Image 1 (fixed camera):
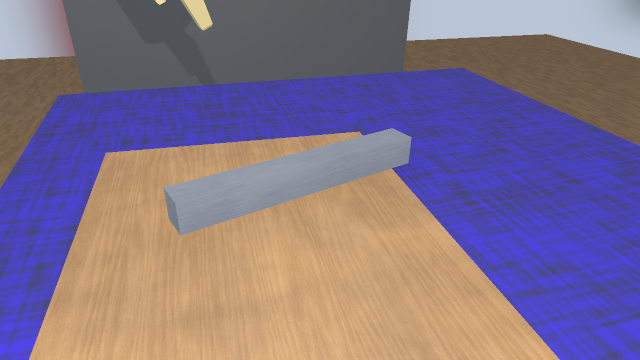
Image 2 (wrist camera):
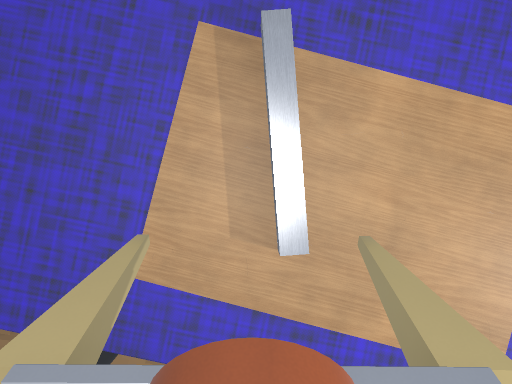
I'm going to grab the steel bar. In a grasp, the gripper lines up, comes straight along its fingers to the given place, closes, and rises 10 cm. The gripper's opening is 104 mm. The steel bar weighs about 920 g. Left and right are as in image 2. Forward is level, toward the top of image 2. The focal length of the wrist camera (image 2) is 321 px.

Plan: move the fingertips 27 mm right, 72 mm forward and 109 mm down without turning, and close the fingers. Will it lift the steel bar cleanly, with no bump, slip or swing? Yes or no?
Yes

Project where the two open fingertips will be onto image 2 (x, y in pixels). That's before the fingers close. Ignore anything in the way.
(224, 132) and (348, 133)

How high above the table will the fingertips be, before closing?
19 mm
